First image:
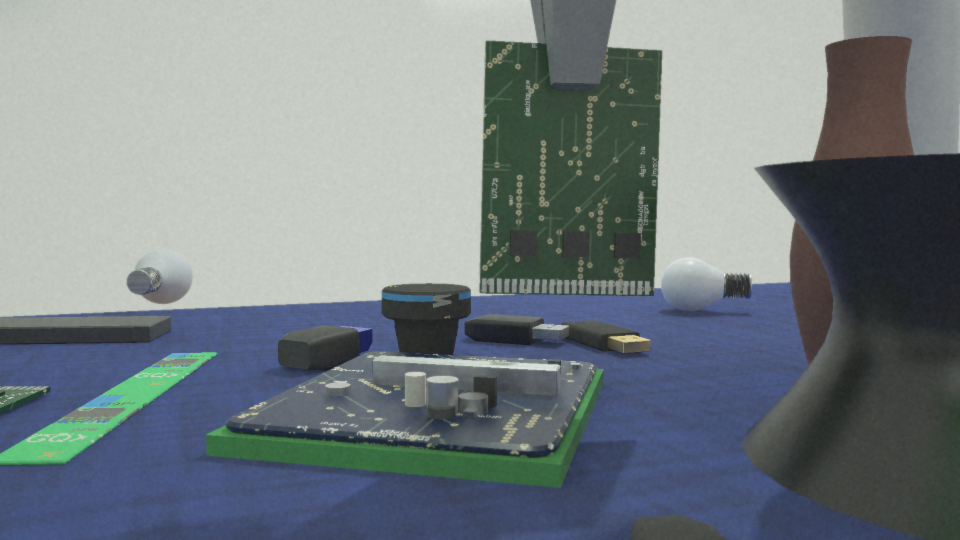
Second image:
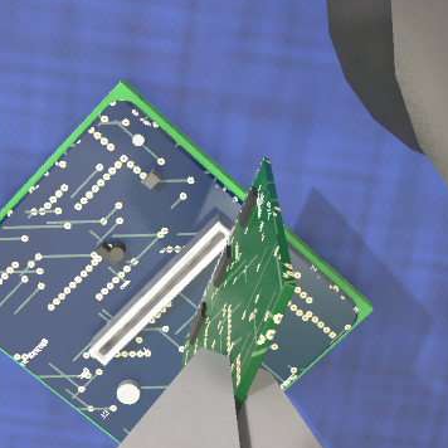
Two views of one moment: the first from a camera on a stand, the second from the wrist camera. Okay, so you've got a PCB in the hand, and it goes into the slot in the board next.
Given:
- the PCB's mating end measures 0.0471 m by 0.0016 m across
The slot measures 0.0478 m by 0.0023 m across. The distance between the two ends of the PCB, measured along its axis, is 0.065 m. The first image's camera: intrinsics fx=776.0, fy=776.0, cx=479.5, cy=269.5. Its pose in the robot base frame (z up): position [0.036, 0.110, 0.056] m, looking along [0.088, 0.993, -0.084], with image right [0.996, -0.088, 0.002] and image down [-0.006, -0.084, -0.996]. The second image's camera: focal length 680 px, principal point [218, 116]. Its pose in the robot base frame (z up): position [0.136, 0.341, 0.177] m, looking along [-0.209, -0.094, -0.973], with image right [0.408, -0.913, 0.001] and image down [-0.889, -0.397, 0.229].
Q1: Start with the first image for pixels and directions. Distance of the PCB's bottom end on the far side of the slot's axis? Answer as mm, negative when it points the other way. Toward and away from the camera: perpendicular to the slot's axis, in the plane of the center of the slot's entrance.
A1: -3.1
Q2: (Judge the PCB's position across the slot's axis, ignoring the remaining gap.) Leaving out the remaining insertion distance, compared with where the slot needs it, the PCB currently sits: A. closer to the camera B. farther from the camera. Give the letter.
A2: A
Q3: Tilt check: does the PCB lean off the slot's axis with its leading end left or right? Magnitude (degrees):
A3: left, 1 degree
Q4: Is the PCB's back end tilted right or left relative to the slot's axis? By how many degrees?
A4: right, 1 degree
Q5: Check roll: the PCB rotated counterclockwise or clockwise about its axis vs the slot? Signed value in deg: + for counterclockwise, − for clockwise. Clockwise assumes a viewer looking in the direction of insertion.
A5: +21
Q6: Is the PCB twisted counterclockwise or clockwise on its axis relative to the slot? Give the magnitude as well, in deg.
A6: counterclockwise, 21 degrees
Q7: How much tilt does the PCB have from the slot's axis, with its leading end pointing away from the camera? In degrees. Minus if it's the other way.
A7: -2
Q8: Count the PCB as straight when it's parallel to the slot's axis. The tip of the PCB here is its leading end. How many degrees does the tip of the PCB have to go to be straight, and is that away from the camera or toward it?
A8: 2°, away from the camera
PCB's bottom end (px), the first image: [567, 294]
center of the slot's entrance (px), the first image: [465, 361]
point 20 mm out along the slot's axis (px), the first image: [465, 289]
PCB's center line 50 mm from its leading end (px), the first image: [573, 104]
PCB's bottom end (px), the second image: [226, 249]
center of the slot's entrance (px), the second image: [160, 296]
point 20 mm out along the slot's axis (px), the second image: [153, 337]
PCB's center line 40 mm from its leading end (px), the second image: [223, 339]
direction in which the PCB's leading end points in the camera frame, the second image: [0.02, -0.19, 0.98]
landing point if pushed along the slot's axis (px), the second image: [225, 218]
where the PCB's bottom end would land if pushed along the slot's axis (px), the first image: [566, 365]
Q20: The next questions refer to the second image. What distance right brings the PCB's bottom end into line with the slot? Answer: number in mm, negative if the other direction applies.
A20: -15.1
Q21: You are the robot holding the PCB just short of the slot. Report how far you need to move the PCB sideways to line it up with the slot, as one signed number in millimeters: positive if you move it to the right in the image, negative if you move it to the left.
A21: -15.1 mm
